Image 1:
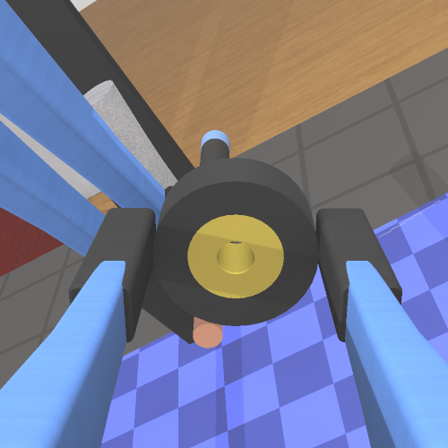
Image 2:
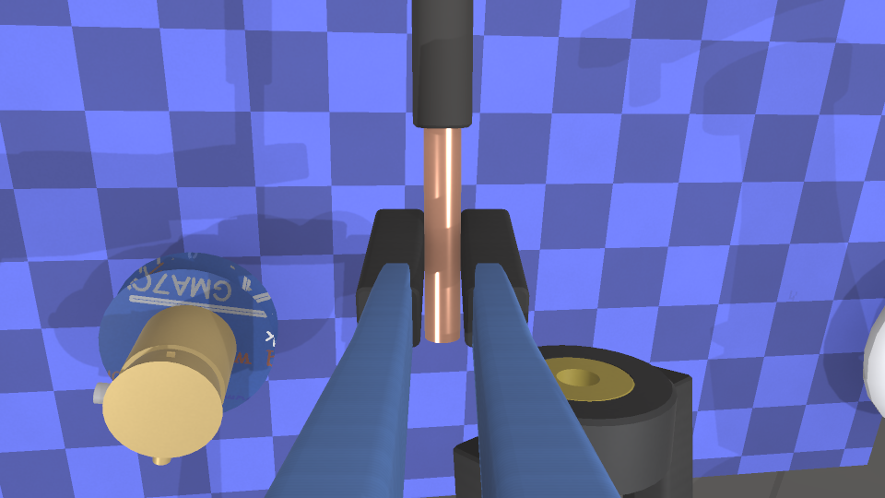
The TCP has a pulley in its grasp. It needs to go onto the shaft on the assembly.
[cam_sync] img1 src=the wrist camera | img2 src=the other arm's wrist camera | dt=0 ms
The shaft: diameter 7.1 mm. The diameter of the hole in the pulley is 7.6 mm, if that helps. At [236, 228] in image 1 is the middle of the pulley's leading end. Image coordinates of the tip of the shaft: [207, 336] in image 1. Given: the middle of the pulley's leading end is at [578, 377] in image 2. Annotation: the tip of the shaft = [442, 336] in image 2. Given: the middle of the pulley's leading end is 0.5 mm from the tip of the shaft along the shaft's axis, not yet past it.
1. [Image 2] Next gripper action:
Move the pulley 25.6 mm left and 15.9 mm farther from the camera. Then guide it straight on.
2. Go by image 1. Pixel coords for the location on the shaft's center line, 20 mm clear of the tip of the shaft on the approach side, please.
[205, 393]
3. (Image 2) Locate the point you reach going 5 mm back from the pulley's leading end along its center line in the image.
[576, 403]
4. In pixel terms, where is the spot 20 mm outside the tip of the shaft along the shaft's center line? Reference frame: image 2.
[442, 426]
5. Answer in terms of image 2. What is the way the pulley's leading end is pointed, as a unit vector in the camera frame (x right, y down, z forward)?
[0.01, -0.97, -0.23]
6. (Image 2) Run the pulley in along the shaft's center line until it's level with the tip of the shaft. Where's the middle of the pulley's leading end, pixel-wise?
[578, 374]
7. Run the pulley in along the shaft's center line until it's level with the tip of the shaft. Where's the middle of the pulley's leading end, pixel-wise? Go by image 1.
[236, 227]
